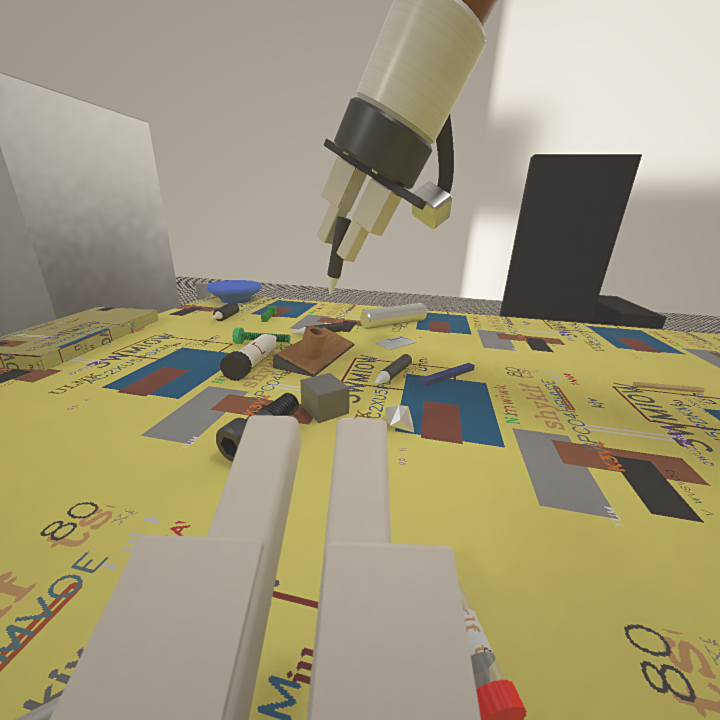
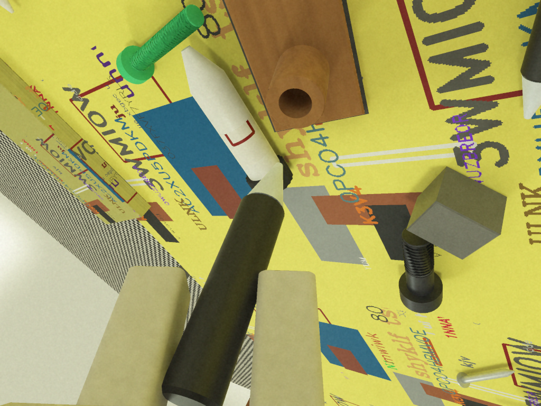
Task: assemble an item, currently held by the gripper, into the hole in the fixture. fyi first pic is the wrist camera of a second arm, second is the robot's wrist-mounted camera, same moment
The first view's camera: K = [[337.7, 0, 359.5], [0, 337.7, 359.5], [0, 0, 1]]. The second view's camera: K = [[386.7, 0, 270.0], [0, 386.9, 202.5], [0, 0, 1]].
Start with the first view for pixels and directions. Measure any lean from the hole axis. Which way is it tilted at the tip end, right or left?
right

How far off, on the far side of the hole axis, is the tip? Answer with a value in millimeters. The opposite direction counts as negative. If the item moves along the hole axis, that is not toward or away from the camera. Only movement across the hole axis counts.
2.5

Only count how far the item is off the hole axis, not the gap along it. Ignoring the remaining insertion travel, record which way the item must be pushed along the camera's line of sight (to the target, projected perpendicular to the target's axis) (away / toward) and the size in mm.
Toward, 2.5 mm
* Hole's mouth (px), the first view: [316, 331]
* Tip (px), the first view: [330, 294]
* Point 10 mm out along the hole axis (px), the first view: [319, 322]
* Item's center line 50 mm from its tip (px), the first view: [340, 239]
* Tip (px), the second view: [279, 165]
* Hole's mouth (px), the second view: [295, 103]
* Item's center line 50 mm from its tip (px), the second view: [221, 318]
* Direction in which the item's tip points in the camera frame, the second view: [0.27, -0.72, 0.64]
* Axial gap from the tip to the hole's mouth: 40.4 mm
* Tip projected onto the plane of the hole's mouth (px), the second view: [295, 95]
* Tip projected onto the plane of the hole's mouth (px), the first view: [319, 331]
